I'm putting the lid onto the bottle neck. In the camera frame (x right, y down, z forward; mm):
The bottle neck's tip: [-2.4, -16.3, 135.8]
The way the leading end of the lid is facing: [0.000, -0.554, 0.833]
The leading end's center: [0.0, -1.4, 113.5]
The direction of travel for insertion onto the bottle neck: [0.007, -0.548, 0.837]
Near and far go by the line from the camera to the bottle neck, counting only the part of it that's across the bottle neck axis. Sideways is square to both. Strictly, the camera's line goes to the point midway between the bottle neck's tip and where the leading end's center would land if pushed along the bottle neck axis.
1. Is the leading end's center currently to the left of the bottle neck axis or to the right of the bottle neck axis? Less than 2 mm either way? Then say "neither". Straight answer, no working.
Right

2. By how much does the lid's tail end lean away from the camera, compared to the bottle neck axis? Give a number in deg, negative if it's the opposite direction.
0

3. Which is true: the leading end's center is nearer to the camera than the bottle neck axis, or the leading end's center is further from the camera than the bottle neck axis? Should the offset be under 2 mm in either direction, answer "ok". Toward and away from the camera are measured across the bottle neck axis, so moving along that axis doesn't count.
ok
